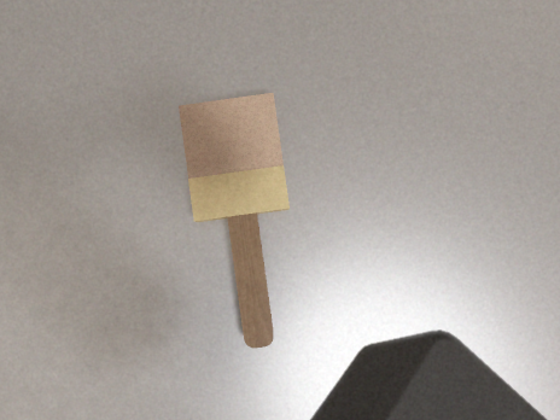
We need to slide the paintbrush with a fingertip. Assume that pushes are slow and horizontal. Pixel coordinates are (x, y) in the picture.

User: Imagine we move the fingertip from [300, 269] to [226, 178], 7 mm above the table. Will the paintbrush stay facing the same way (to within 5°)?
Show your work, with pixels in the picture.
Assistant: In the picture, it goes mostly up.
The center of mass is at [240, 198].
The push's line passes through the center of mass.
Pushing up, through the center of mass, slides it with almost no turn.
Answer: Yes.
